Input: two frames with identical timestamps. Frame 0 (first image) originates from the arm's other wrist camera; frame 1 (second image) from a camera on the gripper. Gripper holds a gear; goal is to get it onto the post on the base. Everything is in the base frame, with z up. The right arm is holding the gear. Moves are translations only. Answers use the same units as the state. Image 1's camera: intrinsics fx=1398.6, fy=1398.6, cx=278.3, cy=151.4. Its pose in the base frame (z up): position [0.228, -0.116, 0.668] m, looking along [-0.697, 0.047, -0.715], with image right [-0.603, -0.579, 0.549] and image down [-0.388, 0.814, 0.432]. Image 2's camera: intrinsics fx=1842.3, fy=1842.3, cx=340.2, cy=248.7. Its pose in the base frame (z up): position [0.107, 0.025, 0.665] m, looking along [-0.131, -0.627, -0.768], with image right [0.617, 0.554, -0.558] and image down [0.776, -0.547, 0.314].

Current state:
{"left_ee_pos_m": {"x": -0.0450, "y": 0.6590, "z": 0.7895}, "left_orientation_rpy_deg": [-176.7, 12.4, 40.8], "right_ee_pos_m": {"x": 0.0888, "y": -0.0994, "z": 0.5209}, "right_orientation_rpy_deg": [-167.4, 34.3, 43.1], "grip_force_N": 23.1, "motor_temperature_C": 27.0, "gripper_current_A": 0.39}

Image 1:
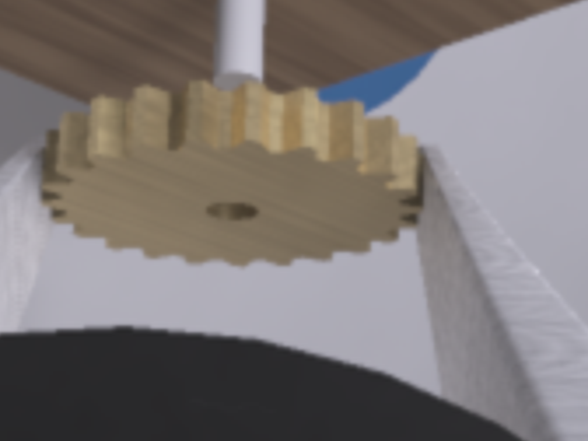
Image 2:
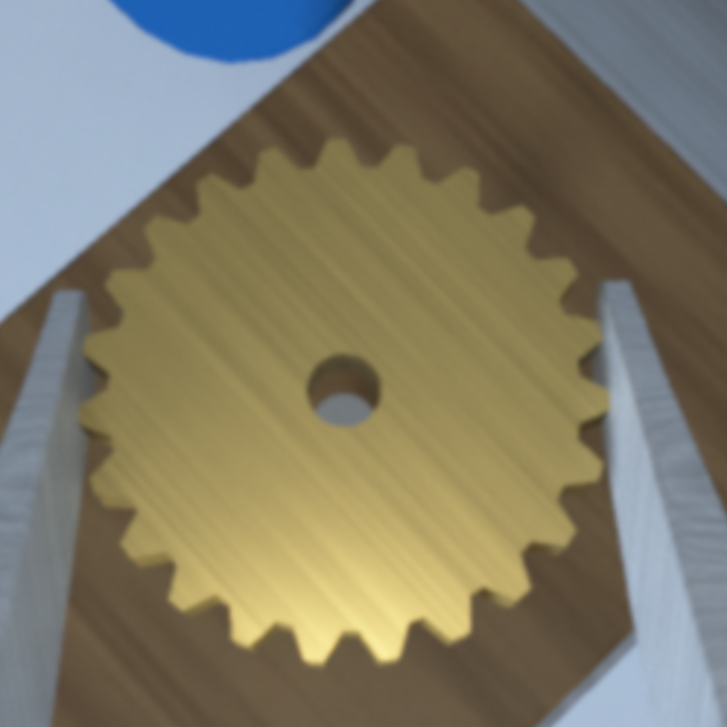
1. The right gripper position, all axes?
{"x": 0.0888, "y": -0.0994, "z": 0.5209}

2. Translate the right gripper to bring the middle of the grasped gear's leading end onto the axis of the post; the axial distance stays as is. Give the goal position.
{"x": 0.0887, "y": -0.0994, "z": 0.5209}
